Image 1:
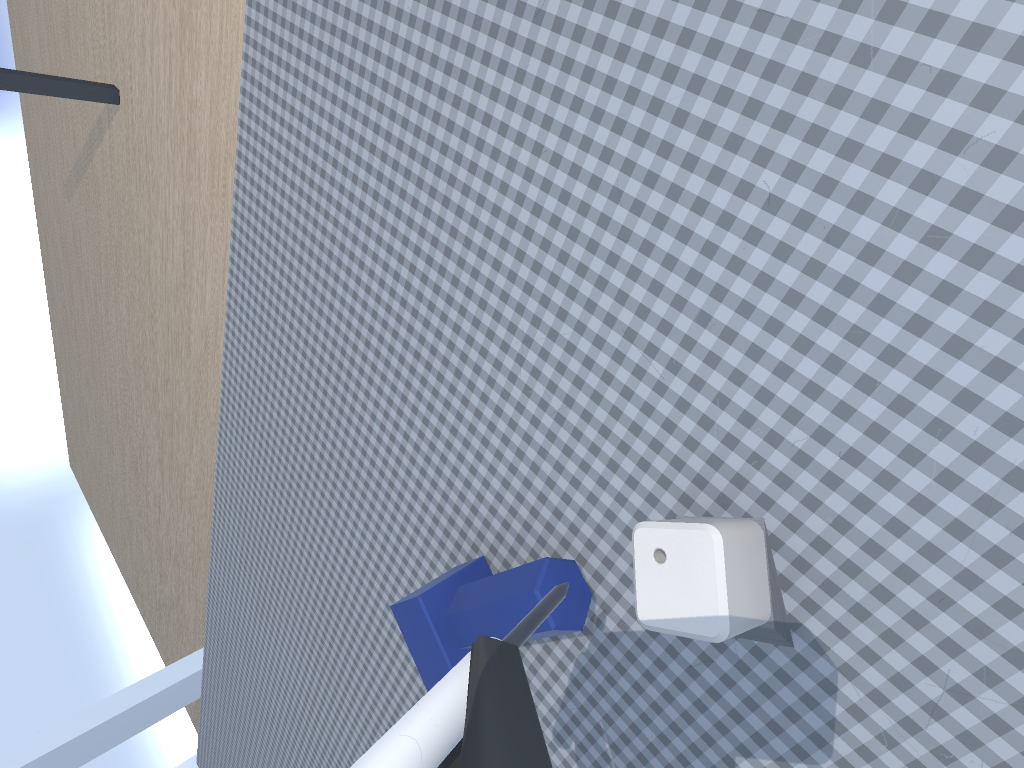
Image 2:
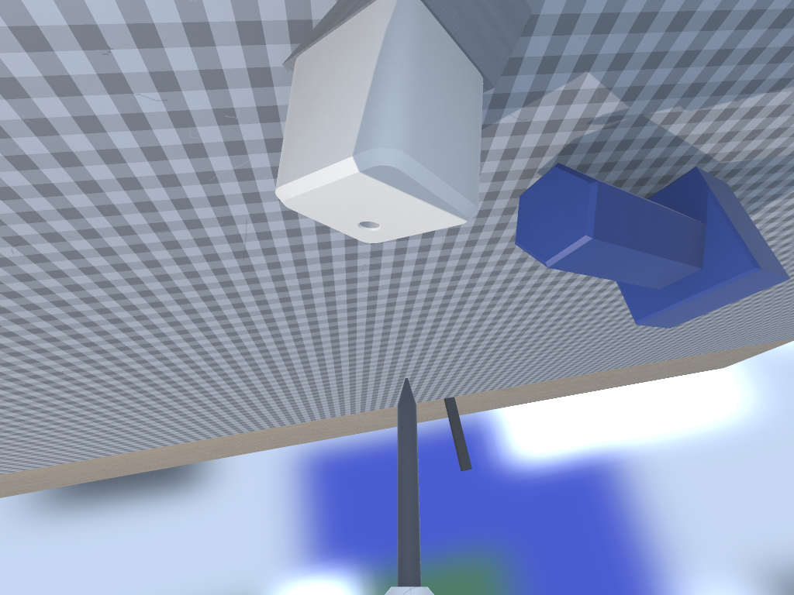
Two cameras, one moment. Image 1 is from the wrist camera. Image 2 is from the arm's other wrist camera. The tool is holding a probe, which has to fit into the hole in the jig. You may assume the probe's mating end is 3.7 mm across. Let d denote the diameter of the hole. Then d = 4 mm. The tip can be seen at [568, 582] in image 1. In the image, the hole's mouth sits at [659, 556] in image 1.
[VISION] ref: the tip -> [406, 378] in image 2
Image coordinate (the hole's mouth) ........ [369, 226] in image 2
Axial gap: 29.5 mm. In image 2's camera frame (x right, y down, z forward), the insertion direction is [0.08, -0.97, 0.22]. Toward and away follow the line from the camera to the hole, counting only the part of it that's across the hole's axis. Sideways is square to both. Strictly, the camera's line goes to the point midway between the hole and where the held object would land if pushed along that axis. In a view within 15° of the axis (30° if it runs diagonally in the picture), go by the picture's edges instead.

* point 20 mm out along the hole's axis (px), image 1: [618, 562]
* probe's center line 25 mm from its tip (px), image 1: [522, 631]
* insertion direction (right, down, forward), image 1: [0.71, 0.13, 0.69]
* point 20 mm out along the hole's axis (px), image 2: [360, 323]
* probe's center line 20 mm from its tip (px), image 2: [408, 487]
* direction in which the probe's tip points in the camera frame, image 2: [0.00, -0.83, 0.56]
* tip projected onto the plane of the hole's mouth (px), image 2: [416, 237]
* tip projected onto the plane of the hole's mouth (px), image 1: [631, 571]
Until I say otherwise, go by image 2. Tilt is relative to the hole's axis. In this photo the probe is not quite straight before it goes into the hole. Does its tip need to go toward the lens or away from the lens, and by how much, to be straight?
Toward the lens, 21°
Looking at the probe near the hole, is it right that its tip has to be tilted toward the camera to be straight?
Yes
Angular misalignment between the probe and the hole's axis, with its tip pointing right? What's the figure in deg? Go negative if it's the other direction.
-3
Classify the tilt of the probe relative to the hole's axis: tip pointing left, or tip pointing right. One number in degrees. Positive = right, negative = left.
-3
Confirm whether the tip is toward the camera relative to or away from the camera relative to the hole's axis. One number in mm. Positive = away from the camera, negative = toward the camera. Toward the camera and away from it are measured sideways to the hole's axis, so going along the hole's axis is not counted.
3.8
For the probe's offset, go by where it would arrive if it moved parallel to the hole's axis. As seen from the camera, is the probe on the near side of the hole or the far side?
far
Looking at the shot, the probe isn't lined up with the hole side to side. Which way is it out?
Right
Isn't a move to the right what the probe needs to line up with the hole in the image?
No
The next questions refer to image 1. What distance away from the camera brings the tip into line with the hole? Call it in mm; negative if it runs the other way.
-10.3
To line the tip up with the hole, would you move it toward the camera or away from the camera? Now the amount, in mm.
10.3 mm toward
